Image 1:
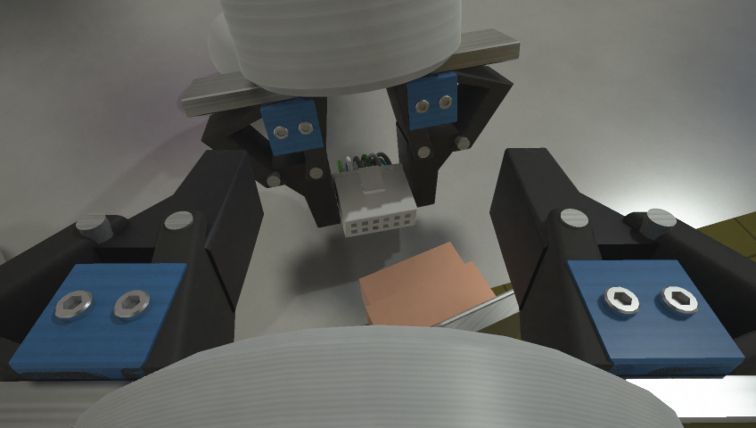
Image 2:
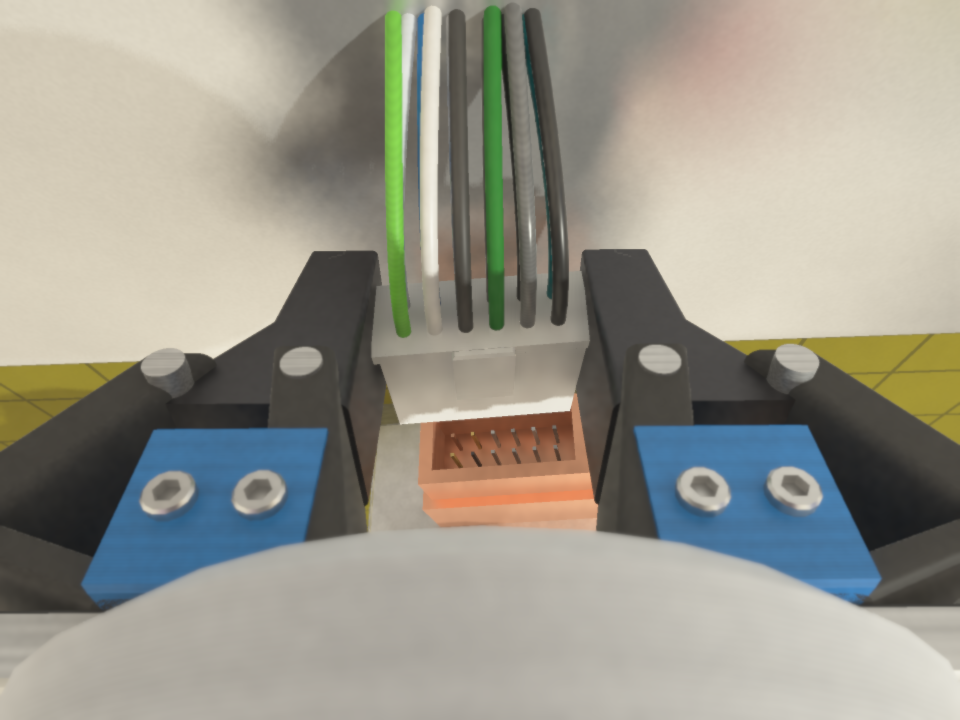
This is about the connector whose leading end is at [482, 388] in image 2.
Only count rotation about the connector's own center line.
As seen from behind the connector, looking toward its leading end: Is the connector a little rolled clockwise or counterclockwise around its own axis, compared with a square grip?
Counterclockwise
